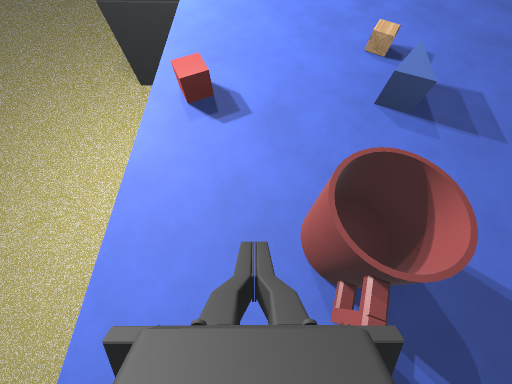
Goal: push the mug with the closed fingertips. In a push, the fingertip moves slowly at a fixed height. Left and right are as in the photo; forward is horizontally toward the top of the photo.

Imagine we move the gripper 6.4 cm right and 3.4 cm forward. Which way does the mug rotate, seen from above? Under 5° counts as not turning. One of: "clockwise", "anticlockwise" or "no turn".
clockwise

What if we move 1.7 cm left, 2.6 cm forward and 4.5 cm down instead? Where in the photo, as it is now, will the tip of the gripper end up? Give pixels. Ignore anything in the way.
[234, 230]

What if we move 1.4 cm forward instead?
[254, 228]

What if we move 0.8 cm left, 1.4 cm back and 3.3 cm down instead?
[243, 282]

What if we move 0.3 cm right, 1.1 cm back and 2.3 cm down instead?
[258, 276]

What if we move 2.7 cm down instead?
[254, 259]

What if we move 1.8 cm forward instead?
[254, 223]

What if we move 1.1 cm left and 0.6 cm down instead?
[236, 254]

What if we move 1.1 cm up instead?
[254, 249]
